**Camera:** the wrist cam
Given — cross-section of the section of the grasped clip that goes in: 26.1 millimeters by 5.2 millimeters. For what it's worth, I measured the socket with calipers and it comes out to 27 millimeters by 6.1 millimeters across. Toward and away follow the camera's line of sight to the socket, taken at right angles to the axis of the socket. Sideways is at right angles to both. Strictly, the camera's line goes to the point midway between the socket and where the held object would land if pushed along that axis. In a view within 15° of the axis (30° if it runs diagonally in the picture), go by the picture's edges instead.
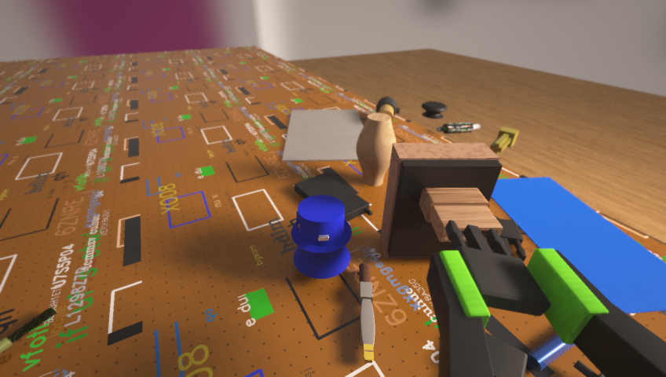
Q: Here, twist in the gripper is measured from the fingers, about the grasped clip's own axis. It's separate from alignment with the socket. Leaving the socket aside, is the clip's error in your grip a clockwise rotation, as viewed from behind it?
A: Yes
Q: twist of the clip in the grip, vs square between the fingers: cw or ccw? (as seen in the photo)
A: cw
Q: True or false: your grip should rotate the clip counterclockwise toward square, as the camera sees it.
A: True
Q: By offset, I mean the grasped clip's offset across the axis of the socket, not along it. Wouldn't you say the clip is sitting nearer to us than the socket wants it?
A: Yes
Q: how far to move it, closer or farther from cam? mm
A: farther, 15.3 mm
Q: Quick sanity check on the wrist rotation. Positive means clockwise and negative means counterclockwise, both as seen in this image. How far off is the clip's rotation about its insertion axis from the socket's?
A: 13°
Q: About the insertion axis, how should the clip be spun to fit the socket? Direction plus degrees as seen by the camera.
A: CCW 13°
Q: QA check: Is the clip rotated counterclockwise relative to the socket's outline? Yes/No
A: No
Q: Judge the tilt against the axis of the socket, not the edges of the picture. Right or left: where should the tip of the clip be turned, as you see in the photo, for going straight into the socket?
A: left
